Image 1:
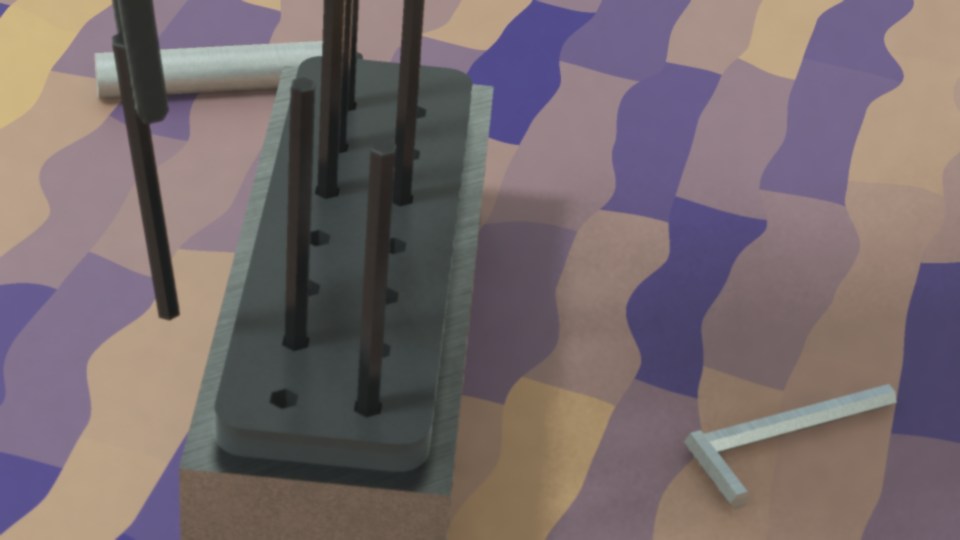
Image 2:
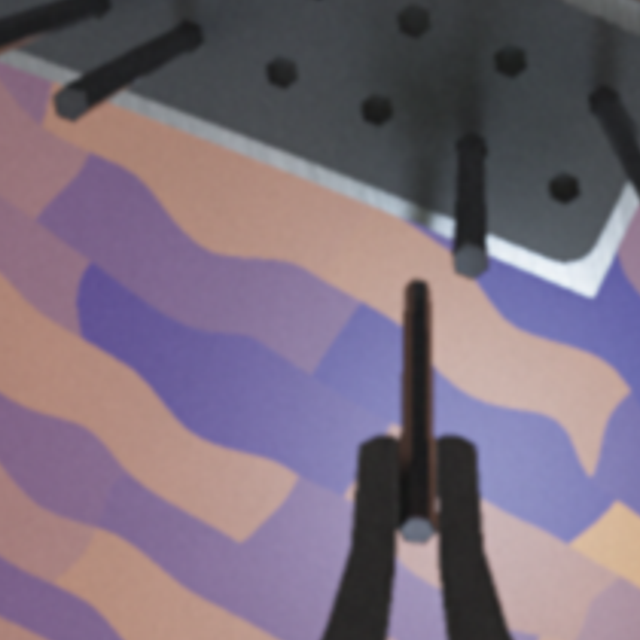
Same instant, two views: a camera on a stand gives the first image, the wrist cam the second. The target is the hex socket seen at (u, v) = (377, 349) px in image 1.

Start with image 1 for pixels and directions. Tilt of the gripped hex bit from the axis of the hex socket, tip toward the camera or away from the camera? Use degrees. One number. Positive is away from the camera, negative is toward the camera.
4
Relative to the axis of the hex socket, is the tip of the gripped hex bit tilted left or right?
Right
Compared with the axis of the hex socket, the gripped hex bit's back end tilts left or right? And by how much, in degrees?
Left, 6 deg
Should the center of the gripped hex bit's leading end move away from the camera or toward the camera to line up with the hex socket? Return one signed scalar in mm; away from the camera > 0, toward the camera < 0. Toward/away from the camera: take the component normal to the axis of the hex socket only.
-3.6
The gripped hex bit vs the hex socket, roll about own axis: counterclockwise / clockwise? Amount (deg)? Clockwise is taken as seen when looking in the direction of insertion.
Counterclockwise, 14 deg
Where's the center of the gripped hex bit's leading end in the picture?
[169, 313]
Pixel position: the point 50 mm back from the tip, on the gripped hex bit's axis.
[125, 51]
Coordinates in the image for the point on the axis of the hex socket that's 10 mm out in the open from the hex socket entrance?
[380, 299]
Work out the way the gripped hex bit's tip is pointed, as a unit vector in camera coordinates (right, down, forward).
[0.02, 0.73, 0.68]
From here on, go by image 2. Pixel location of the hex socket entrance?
[510, 61]
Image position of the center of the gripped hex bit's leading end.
[417, 289]
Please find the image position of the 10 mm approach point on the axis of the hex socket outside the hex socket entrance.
[512, 73]
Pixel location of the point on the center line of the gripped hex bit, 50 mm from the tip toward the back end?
[417, 518]
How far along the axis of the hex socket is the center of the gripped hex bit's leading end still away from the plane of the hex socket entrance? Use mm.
3.7 mm
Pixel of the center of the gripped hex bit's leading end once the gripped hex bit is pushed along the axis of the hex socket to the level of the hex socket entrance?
[418, 280]
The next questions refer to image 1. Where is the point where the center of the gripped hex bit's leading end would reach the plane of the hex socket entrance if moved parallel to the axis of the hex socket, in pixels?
[169, 331]
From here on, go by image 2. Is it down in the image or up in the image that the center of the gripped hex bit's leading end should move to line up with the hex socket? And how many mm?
Up, 30.1 mm
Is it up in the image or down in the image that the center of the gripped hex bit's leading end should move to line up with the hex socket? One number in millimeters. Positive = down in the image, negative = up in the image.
-30.1
